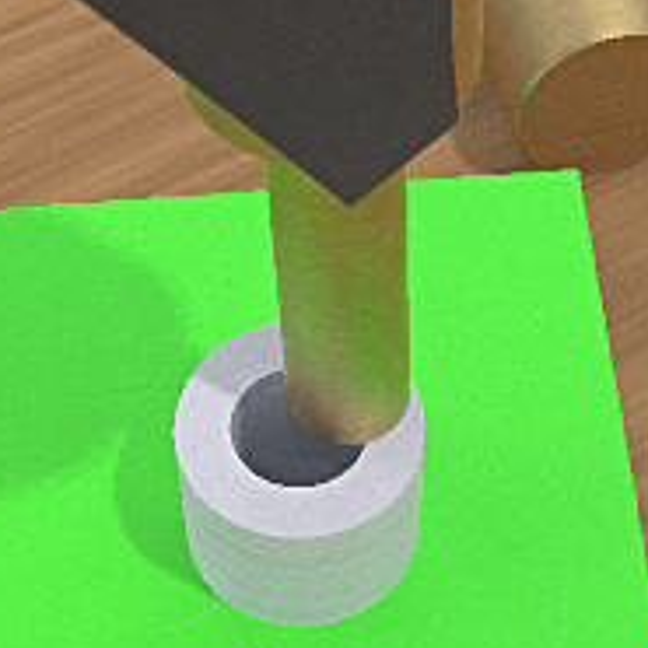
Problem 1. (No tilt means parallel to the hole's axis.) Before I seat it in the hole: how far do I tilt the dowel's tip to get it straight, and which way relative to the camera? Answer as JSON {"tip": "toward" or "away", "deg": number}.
{"tip": "away", "deg": 3}
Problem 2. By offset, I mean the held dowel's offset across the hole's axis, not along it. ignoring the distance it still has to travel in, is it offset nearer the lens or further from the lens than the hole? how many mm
further from the lens, 3 mm
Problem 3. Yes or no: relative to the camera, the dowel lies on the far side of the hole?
Yes
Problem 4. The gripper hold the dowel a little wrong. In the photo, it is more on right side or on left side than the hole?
Right side
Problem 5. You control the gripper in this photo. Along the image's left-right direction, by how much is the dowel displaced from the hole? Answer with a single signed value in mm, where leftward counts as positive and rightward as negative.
-4 mm
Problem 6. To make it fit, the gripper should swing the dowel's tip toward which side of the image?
Left
